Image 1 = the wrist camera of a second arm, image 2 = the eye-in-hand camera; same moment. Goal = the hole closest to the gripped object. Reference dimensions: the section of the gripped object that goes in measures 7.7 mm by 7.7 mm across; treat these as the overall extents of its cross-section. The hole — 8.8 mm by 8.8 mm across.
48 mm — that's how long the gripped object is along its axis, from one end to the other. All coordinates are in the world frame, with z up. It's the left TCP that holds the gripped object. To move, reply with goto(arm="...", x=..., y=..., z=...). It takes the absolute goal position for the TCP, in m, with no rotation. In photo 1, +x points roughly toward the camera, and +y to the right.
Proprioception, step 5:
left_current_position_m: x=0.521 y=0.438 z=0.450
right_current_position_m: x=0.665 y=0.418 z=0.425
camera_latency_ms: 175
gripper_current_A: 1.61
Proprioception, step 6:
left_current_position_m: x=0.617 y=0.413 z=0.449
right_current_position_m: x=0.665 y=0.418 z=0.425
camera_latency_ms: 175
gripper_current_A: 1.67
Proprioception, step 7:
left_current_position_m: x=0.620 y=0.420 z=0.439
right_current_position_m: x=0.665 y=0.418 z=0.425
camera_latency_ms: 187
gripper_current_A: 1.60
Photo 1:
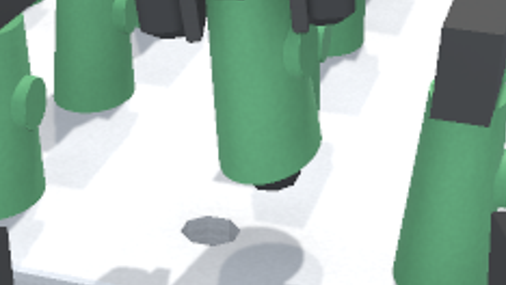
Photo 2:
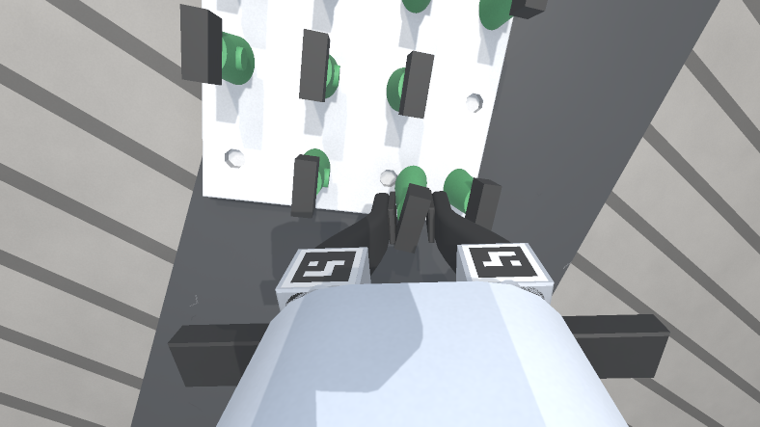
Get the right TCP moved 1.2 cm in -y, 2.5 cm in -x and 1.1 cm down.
goto(arm="right", x=0.640, y=0.406, z=0.414)
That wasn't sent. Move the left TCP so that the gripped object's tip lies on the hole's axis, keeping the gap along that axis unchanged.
goto(arm="left", x=0.619, y=0.411, z=0.439)
